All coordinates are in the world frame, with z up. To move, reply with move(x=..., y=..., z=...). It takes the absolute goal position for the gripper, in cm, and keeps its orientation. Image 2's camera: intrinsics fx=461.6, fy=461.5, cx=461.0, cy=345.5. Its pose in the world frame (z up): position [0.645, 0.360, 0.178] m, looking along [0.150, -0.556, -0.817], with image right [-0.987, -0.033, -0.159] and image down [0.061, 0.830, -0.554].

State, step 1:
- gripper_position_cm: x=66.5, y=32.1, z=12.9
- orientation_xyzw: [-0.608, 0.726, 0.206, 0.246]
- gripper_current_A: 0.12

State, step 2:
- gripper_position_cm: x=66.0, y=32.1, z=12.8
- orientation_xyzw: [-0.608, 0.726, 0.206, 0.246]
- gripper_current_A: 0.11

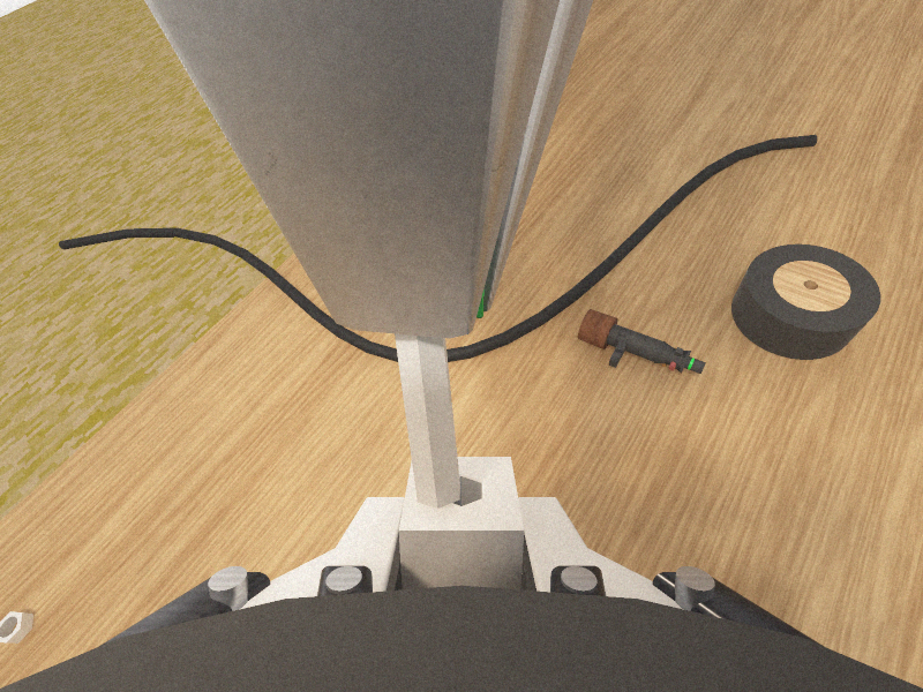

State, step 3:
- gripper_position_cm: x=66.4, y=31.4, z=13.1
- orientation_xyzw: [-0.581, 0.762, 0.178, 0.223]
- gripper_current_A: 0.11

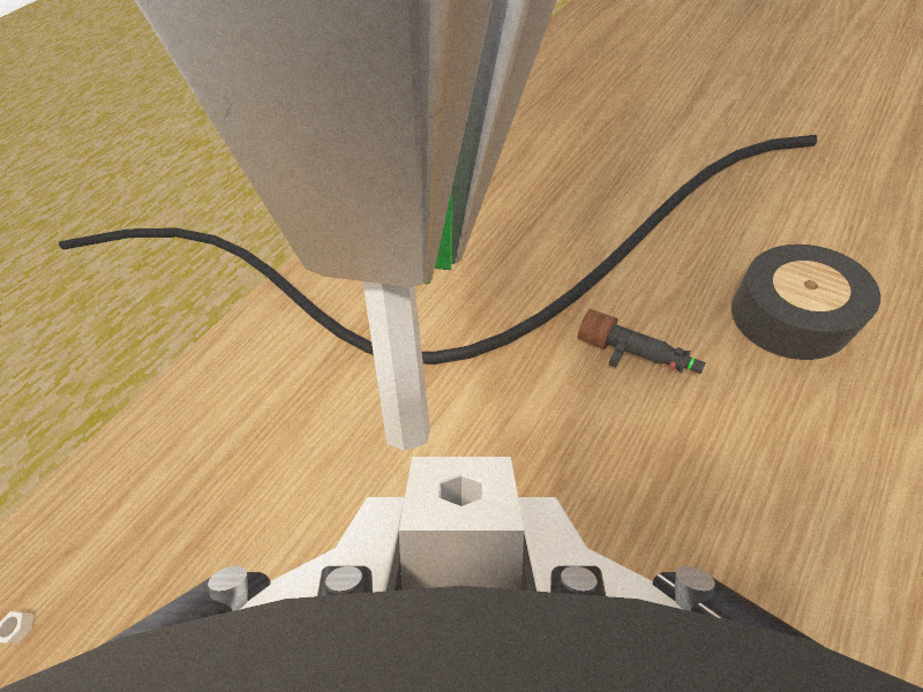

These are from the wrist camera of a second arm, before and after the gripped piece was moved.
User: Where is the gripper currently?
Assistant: x=66.4, y=31.4, z=13.1
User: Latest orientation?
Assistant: [-0.581, 0.762, 0.178, 0.223]
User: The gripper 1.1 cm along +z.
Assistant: move(x=66.4, y=31.4, z=14.2)
